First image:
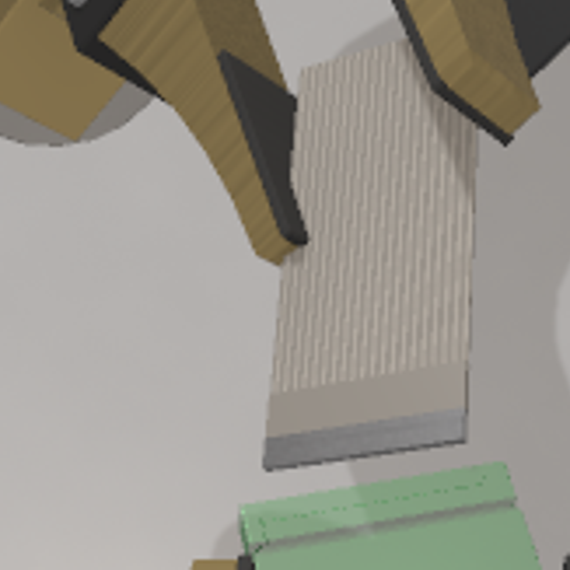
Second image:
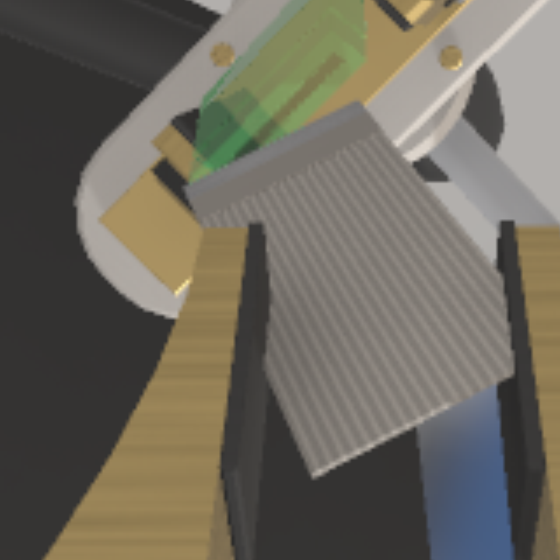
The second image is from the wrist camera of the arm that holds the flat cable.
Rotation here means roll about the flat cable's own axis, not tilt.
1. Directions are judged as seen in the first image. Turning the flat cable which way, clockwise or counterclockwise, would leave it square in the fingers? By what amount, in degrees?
19.8° counterclockwise

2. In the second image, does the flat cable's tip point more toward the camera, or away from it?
Away
